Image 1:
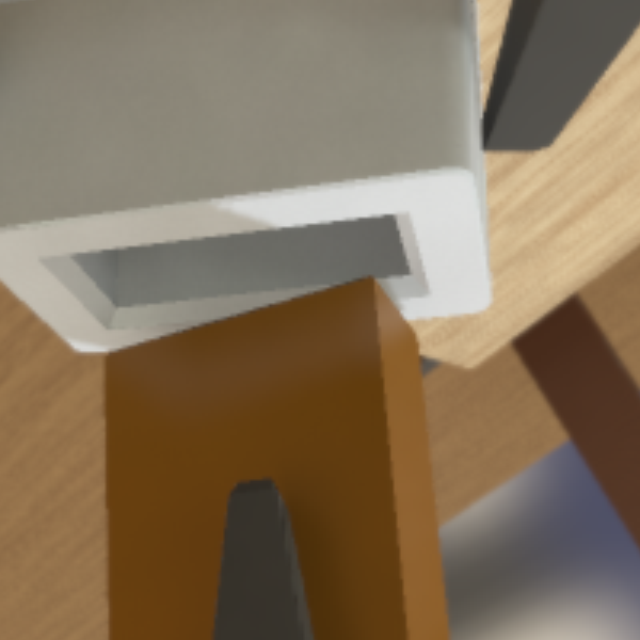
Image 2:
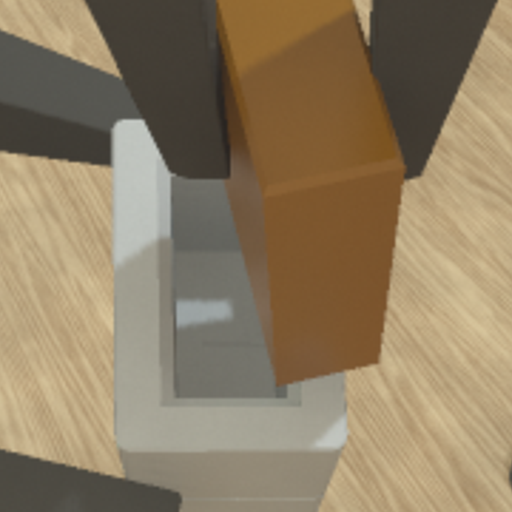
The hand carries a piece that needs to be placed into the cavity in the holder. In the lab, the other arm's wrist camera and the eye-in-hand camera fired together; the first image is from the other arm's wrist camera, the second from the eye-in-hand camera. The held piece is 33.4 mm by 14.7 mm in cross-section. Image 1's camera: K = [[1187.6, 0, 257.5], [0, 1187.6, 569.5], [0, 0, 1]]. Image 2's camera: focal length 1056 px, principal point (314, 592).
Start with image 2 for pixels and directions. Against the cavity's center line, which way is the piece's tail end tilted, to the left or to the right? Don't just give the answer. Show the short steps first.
Leading end at (299, 274)
30 mm back along its center line: (296, 134)
If it were straight, that would be at (322, 151)
The difference has a component of 26.8 px to the left
At about 8.61 px/mm, that's 26.8 / 8.61 = 3.1 mm
Its tail end leans asin(3.1 / 30) = 6° that way, so its leading end points to the right
Answer: Left

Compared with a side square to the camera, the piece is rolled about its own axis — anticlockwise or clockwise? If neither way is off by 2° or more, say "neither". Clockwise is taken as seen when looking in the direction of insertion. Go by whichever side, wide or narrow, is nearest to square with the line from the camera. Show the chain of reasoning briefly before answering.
Across its leading end, its midline runs from (254, 283) to (344, 264)
Square to the camera, that would run from (253, 275) to (345, 273)
So it's rolled about 13° anticlockwise
Answer: Anticlockwise

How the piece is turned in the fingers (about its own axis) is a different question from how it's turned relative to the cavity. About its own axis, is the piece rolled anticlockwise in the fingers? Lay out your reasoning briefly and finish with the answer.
Across its leading end, its midline runs from (254, 283) to (344, 264)
Square in the fingers, that would run from (253, 273) to (345, 274)
So it's rolled about 15° anticlockwise
Answer: Yes

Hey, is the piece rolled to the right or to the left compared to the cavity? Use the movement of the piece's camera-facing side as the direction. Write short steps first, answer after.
Across its leading end, its midline runs from (254, 283) to (344, 264)
Matched to the cavity, that would run from (253, 275) to (345, 272)
So it's rolled about 11° to the right
Answer: Right

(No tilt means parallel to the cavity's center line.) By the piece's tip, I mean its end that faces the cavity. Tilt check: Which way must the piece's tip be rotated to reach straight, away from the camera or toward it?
The tip must be rotated 3° away from the camera.

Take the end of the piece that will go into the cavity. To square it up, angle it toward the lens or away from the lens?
Away from the lens

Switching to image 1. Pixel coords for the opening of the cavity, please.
(241, 277)

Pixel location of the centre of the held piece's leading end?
(260, 339)

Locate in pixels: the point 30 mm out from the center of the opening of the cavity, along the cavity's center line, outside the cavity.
(243, 548)

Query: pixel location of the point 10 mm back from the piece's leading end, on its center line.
(264, 418)

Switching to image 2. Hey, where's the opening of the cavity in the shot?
(228, 280)

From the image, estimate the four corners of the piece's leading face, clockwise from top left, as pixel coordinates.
(230, 189), (317, 170), (372, 362), (280, 383)

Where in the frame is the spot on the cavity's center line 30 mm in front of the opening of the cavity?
(233, 160)

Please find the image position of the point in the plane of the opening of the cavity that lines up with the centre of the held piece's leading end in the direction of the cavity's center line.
(298, 283)

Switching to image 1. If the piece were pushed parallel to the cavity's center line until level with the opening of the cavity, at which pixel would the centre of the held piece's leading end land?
(259, 315)

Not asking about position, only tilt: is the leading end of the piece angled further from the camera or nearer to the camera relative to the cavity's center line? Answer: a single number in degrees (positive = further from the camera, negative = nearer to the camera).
6
